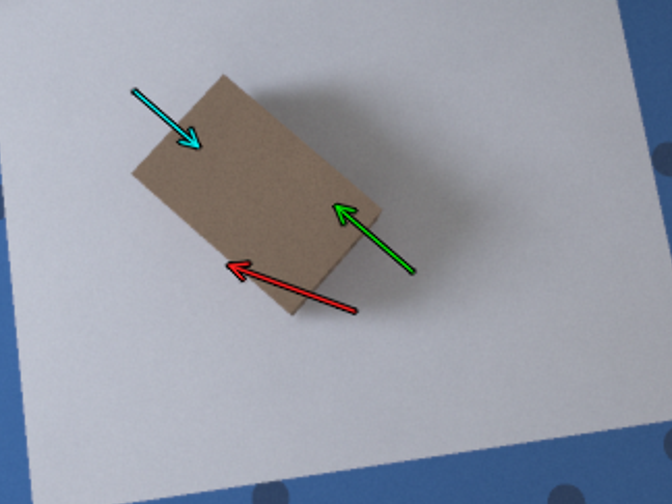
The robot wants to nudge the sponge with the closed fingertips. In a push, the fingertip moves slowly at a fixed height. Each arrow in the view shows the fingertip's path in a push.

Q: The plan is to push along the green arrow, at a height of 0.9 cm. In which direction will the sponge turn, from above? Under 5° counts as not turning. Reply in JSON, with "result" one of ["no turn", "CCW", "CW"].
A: {"result": "CCW"}
